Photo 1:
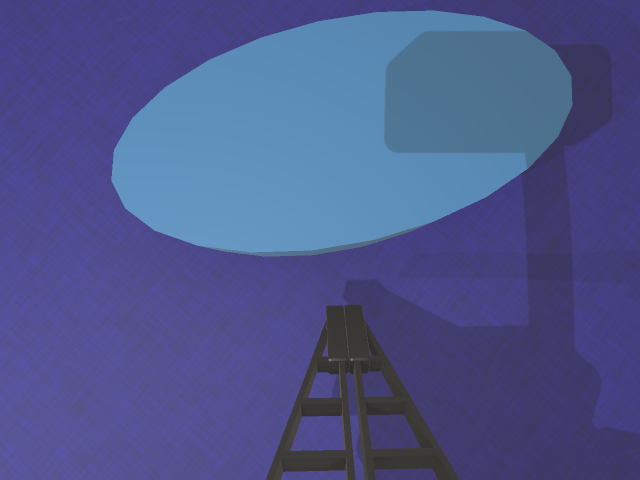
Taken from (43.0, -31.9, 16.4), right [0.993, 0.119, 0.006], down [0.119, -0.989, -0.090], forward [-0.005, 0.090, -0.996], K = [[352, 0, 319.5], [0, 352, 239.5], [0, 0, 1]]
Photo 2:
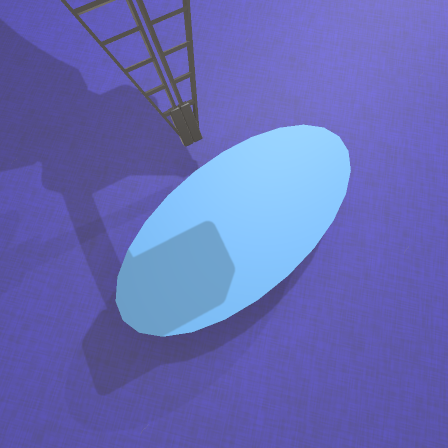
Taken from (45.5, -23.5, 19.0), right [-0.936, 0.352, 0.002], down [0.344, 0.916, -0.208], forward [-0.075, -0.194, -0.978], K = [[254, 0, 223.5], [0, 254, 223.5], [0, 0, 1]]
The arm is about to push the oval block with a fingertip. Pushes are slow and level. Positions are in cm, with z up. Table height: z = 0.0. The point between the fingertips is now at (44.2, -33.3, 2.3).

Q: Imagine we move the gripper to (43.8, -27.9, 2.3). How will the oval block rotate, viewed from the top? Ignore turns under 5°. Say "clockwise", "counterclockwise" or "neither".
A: neither
